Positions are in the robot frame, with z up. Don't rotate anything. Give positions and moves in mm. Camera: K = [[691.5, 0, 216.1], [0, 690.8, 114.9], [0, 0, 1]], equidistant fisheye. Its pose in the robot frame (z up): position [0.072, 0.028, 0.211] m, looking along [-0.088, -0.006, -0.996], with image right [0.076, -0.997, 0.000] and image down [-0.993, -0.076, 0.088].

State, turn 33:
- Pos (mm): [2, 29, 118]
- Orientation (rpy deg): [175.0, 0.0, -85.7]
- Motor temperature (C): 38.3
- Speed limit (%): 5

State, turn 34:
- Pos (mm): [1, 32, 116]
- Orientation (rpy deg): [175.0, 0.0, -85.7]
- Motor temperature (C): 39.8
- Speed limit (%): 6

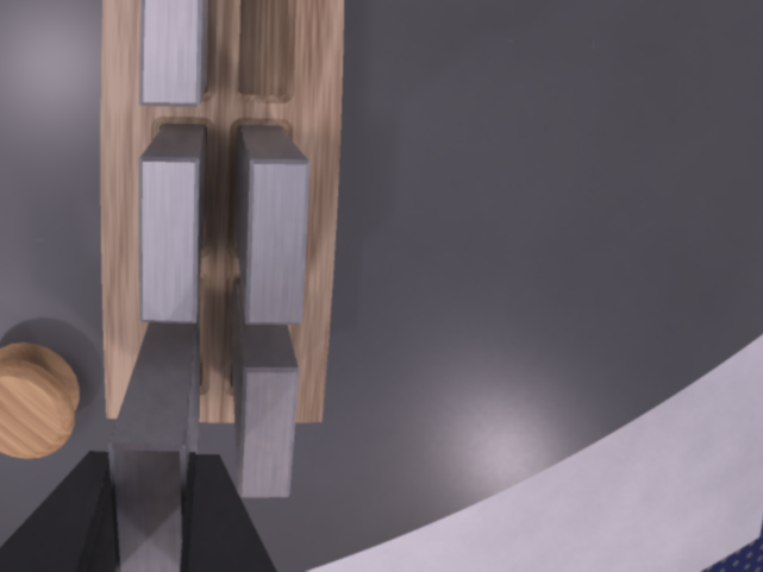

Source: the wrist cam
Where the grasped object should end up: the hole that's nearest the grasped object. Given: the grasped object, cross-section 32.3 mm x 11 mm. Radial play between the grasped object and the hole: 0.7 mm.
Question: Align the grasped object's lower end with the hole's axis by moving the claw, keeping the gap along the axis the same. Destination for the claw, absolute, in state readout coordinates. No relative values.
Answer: [2, 32, 116]

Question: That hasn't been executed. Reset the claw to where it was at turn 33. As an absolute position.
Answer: [2, 29, 118]
